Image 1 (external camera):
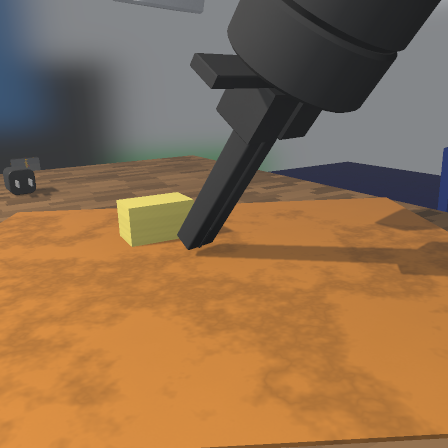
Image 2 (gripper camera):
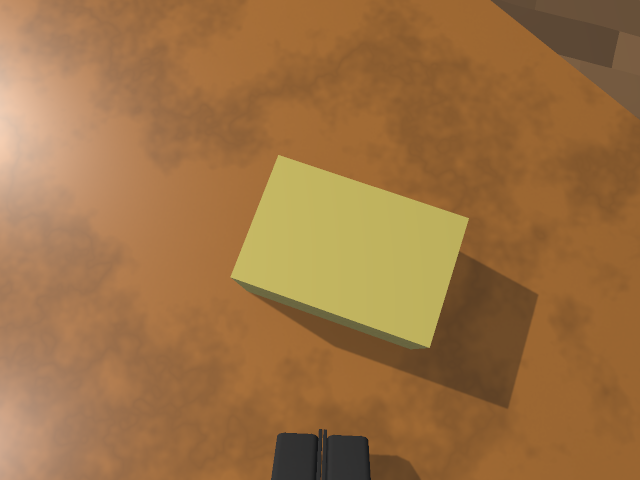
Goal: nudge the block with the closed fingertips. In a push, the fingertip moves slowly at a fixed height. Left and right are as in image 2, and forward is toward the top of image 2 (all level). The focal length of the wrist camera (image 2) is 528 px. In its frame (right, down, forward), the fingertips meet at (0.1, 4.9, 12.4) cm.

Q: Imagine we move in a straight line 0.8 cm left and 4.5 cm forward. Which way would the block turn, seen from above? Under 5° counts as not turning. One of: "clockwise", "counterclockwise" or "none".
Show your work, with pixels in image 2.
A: The push goes from (322, 449) to (291, 261).
In image 2, it goes mostly up.
The center of mass is at (348, 258). Projected to the push's height, it's at (347, 262).
The push's line passes left of the center of mass.
Pushing up, left of the center of mass, turns it clockwise.
Answer: clockwise

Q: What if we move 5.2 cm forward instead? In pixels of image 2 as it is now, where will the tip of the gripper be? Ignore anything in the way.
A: (322, 233)
